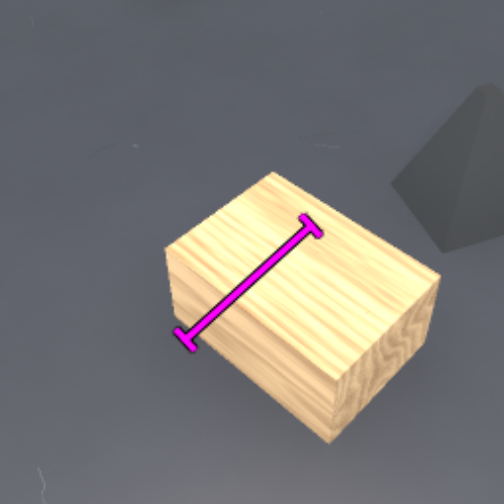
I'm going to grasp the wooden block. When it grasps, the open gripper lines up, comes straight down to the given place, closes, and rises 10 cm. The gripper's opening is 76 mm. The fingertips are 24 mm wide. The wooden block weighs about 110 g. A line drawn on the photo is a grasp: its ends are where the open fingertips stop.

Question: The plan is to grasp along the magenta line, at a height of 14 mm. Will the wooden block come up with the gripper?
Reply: Yes
